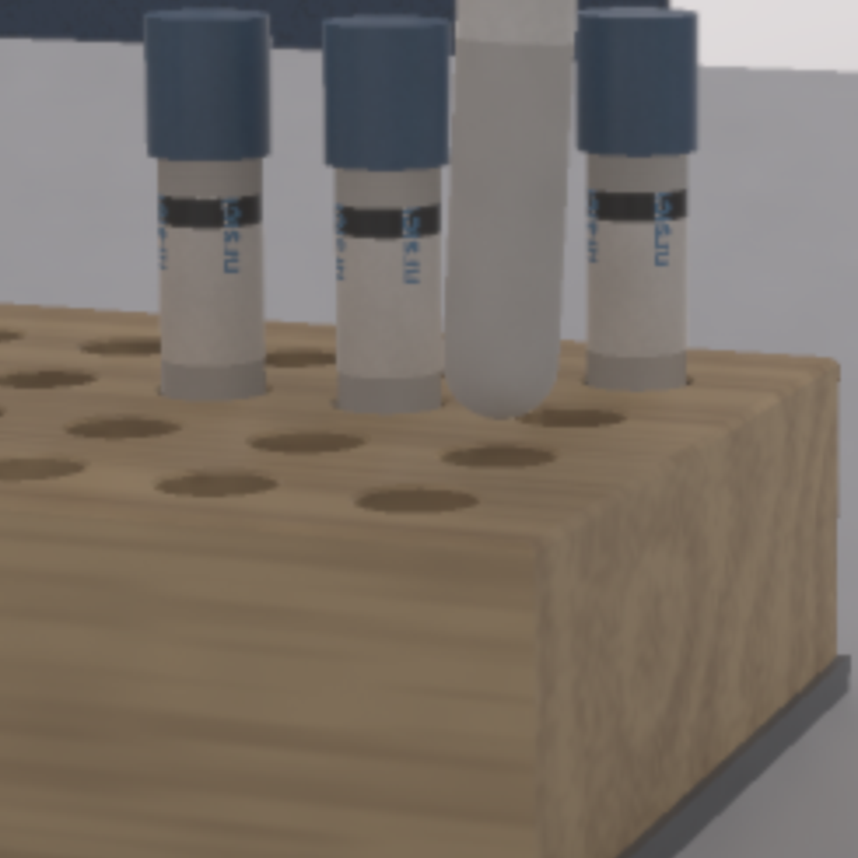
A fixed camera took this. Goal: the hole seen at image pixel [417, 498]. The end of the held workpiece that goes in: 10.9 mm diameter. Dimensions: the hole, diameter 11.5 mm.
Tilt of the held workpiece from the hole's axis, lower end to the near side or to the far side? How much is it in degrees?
near side, 2 deg

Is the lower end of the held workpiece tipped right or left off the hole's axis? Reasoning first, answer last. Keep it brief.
Lower end at [498, 417]
30 mm back along its center line: [512, 96]
If it were straight, that would be at [496, 97]
The difference has a component of 16.0 px right
At about 10.9 px/mm, that's 16.0 / 10.9 = 1.5 mm
Its tail end leans asin(1.5 / 30) = 3° that way, so its lower end points left
Answer: left

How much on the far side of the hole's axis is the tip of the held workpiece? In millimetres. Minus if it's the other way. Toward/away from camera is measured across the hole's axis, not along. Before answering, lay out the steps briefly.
Lower end at [498, 417], hole at [417, 498]
Gap along the axis ≈ 6.3 mm
Pushed straight in, it lands at [498, 483]
Its miss has a component of 13.6 px to the far side
Scale that way ≈ 2.38 px/mm
Offset = 13.6 / 2.38 = 5.7 mm
Answer: 5.7

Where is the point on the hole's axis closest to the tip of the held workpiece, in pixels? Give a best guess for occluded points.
[416, 431]

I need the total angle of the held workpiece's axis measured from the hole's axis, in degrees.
4 deg
